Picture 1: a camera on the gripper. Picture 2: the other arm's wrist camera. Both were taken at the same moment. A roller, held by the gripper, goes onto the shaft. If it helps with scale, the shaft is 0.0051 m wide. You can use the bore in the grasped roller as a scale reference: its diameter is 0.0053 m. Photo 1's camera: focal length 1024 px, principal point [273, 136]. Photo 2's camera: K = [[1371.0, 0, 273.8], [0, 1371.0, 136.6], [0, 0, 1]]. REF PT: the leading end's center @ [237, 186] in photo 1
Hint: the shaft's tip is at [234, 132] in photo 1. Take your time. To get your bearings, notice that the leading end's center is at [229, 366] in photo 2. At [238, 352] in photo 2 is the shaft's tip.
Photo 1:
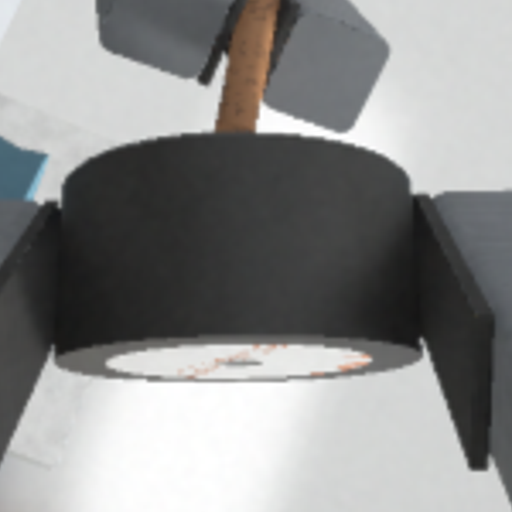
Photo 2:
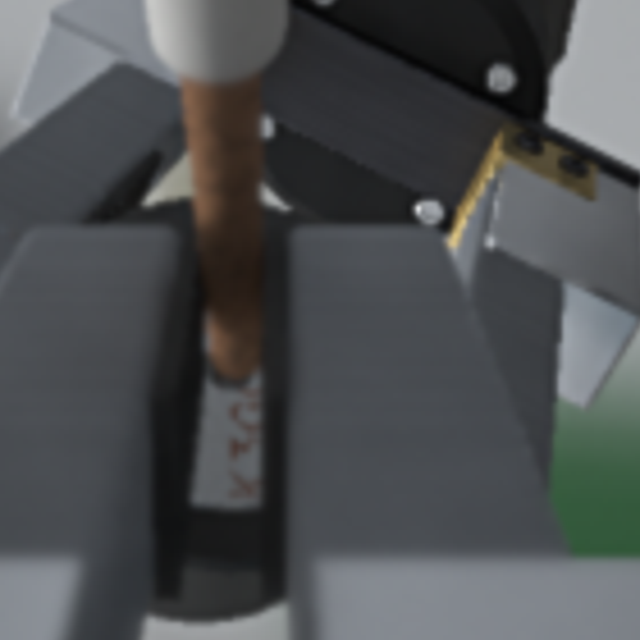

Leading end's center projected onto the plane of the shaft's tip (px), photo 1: [247, 131]
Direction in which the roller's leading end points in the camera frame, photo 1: [-0.02, -0.94, 0.33]
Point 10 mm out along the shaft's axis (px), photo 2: [240, 388]
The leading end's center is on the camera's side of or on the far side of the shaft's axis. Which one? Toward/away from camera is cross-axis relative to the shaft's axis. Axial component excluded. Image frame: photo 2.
Far side
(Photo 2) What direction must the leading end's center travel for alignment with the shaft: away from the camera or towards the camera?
Towards
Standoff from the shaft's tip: 7.3 mm
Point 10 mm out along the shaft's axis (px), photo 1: [220, 209]
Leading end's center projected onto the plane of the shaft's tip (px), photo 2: [227, 338]
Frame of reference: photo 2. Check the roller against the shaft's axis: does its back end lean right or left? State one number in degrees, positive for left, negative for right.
12
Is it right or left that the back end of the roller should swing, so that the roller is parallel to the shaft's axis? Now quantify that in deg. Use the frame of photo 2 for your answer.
Right, 12 degrees
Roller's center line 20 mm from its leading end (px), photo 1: [239, 362]
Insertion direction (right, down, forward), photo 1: [0.14, -0.88, 0.46]
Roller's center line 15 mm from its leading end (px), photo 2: [204, 421]
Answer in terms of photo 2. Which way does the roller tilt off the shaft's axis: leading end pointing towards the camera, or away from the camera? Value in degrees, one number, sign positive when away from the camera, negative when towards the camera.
2
